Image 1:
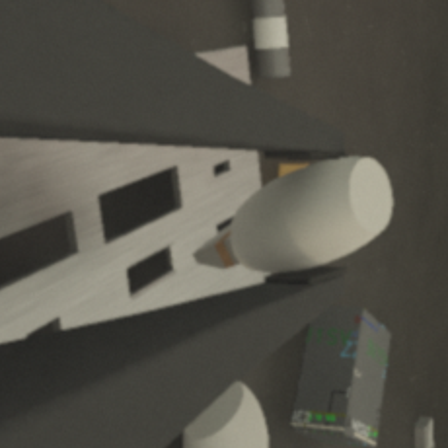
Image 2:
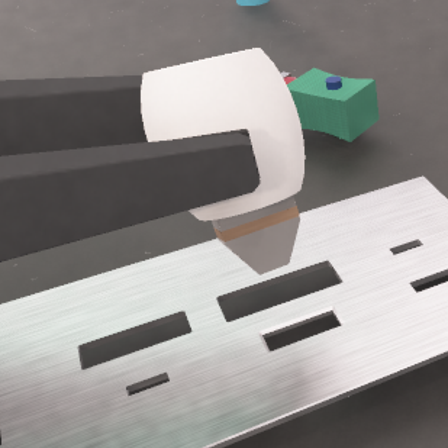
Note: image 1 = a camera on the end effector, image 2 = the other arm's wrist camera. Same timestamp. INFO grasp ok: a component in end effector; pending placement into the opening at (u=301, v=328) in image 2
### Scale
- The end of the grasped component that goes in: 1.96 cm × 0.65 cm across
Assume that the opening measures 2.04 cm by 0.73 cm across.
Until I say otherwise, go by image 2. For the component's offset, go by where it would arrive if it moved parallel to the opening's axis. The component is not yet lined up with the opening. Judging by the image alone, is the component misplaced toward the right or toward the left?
Toward the left
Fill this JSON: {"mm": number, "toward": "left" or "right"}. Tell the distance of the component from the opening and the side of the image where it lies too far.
{"mm": 3.3, "toward": "left"}
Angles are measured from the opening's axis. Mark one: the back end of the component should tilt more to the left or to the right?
right
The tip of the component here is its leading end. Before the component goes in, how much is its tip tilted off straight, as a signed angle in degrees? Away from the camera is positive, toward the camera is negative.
-18°
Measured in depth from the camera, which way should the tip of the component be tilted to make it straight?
Away from the camera
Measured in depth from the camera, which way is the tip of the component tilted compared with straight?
Toward the camera
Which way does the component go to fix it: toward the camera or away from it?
Toward the camera, 5.9 mm.
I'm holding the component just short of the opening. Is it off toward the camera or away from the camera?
It's off away from the camera.
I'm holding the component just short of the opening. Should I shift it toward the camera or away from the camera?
I should shift it toward the camera.
